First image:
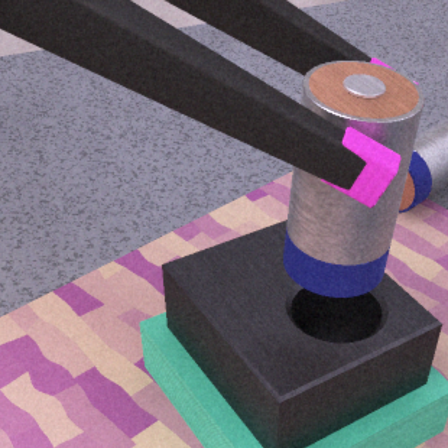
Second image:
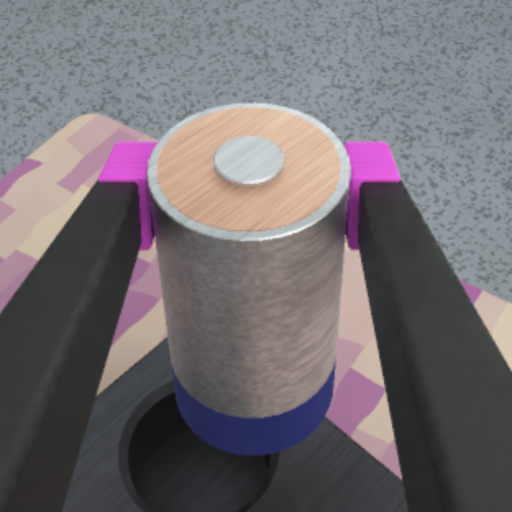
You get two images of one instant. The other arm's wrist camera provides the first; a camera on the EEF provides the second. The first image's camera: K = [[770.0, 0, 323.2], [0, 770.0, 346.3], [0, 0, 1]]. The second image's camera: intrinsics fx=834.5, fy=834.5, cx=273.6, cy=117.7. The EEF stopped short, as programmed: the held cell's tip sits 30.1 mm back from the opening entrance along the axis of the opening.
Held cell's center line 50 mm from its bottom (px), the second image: (250, 211)
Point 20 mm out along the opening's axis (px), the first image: (342, 263)
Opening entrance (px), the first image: (337, 306)
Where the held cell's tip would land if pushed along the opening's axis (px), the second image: (256, 452)
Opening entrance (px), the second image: (199, 446)
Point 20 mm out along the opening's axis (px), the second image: (194, 400)
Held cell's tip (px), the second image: (254, 381)
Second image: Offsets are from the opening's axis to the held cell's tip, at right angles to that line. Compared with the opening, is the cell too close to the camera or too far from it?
Too close
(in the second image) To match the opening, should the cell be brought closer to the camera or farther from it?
Farther
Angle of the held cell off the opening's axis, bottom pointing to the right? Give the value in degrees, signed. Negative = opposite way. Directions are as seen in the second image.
-0.1
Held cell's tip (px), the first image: (333, 263)
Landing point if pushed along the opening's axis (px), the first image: (326, 330)
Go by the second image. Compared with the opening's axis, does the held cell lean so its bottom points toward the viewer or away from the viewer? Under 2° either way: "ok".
Toward
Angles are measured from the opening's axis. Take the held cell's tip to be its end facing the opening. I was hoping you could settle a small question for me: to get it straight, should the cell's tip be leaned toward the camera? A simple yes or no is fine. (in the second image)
No
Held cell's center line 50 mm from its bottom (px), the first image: (357, 125)
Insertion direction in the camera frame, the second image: [0.00, 0.75, 0.66]
